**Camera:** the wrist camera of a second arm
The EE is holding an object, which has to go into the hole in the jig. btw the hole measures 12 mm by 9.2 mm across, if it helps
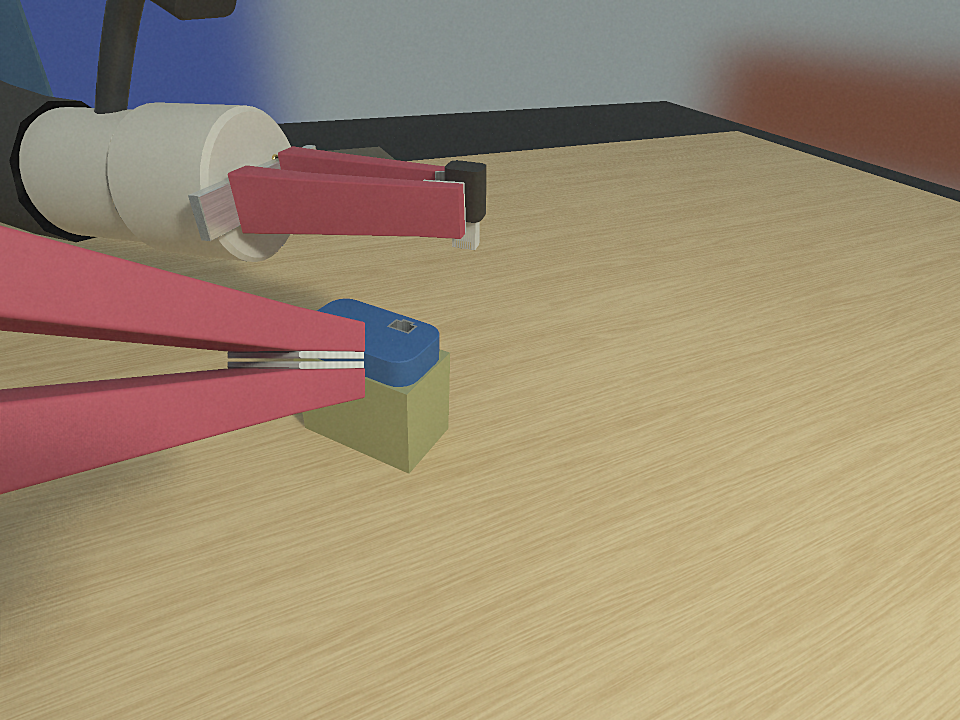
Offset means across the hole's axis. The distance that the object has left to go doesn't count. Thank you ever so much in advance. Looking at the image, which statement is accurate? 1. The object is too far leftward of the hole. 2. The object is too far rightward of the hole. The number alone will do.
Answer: 2
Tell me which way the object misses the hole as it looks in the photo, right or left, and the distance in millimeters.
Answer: Right, 33 millimeters
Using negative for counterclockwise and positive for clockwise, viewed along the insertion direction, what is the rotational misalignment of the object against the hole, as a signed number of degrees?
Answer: -10°
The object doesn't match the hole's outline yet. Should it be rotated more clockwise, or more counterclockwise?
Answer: It should be rotated more clockwise.
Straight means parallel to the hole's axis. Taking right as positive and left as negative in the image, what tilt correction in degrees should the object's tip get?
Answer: -2°
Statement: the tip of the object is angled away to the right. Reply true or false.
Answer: true
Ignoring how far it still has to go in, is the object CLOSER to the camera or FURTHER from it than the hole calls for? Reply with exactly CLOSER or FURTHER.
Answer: CLOSER
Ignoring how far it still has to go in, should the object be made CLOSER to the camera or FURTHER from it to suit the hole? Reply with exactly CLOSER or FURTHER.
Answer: FURTHER
